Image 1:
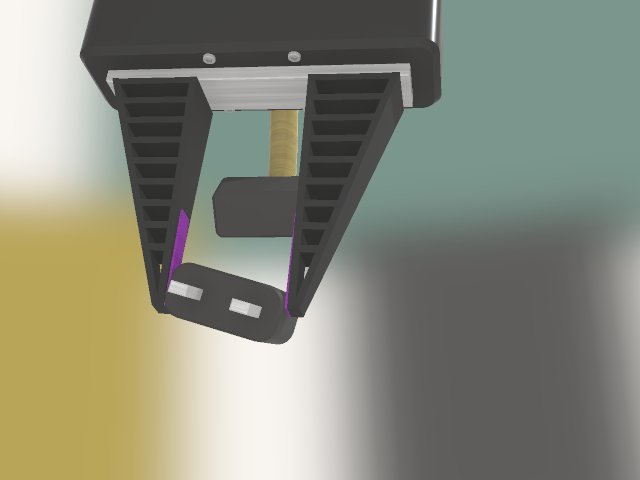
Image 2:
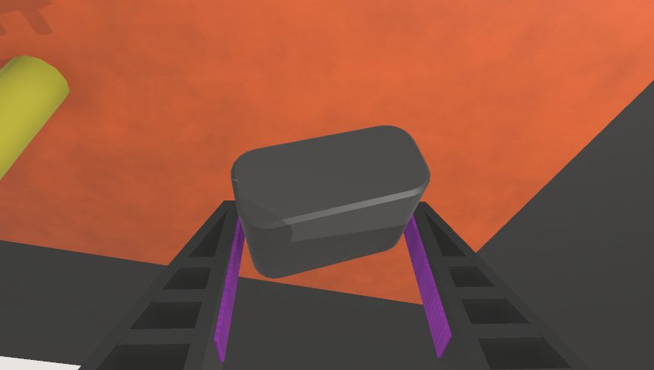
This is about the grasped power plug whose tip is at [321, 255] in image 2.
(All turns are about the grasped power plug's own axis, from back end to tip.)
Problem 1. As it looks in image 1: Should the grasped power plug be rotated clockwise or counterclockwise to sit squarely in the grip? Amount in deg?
counterclockwise, 15°
